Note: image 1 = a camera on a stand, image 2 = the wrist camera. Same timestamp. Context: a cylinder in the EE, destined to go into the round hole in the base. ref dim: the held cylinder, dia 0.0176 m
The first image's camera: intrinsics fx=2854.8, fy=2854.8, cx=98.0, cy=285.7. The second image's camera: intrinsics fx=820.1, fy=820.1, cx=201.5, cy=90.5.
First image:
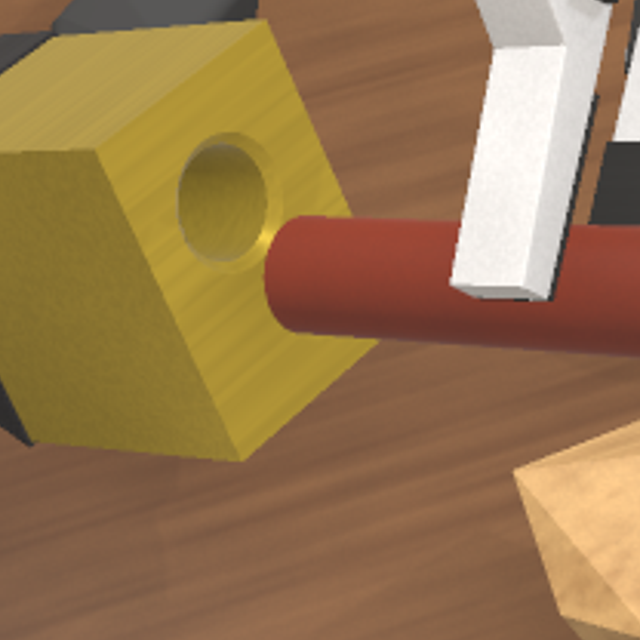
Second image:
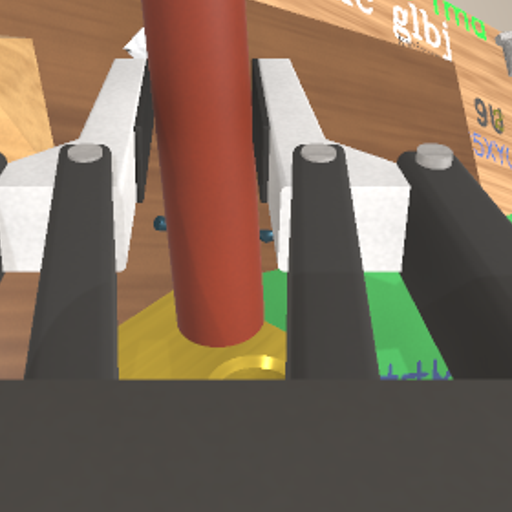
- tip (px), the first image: [303, 274]
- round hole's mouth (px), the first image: [230, 202]
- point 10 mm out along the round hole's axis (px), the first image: [275, 202]
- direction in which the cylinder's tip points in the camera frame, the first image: [-0.71, -0.04, 0.71]
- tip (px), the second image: [220, 317]
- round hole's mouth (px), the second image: [260, 392]
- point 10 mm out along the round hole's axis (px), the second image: [263, 350]
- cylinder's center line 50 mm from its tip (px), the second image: [200, 88]
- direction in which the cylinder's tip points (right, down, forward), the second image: [0.08, 0.92, 0.38]
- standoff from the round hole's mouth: 10.8 mm
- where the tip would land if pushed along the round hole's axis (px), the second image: [218, 360]
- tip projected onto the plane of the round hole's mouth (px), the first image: [254, 273]

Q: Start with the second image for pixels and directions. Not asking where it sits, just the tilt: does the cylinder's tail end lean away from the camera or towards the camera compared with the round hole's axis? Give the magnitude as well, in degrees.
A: towards, 1 degree

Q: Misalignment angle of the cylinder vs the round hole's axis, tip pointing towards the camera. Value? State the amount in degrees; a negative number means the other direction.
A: -1

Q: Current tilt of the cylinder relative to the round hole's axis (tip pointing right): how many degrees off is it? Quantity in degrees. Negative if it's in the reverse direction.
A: 6

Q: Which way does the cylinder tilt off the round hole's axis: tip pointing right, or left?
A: right

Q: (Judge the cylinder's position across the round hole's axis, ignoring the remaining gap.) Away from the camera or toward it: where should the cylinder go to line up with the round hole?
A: Toward it

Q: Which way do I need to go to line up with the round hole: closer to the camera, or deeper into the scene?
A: Closer to the camera.

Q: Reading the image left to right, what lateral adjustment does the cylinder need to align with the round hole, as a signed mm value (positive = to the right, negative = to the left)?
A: +8.7 mm

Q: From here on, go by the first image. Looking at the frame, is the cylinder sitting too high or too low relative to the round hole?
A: Too low

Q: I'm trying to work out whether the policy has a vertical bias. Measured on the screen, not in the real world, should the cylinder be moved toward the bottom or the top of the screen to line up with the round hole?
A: Top
